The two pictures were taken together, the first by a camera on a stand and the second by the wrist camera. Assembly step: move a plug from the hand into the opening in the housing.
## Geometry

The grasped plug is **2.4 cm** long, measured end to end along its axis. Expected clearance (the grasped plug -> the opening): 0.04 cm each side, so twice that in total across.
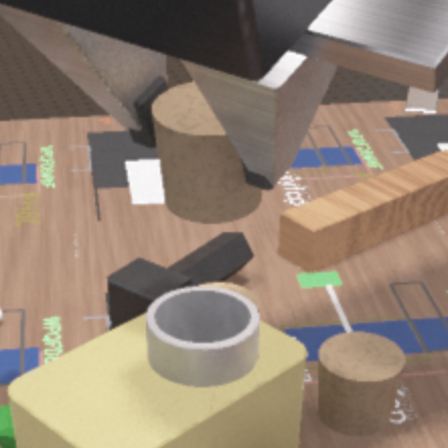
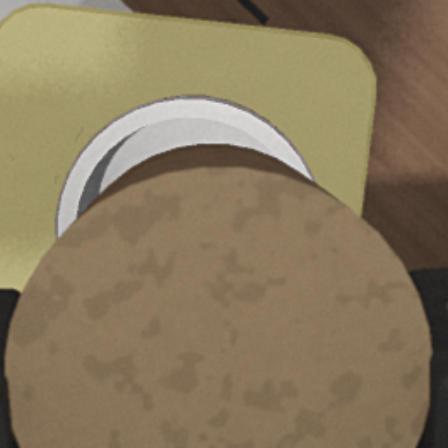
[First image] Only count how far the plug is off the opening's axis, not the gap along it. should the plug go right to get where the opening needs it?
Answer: no

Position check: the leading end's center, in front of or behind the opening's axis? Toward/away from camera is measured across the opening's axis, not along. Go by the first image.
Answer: in front

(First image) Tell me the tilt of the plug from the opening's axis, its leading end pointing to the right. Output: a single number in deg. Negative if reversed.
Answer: 1

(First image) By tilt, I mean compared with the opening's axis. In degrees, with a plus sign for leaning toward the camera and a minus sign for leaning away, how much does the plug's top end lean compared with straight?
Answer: +5°
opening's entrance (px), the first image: x=202, y=315
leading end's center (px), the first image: x=212, y=197
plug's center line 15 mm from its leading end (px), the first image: x=212, y=142
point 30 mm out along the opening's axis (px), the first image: x=203, y=217
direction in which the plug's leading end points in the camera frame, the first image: [0.02, 0.69, 0.72]
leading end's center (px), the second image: x=212, y=286
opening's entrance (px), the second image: x=190, y=232
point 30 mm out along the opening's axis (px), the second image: x=179, y=274
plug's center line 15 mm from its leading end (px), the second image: x=216, y=338
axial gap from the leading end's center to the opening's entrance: 36.6 mm
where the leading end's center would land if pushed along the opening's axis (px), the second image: x=215, y=231
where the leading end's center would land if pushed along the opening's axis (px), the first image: x=211, y=319
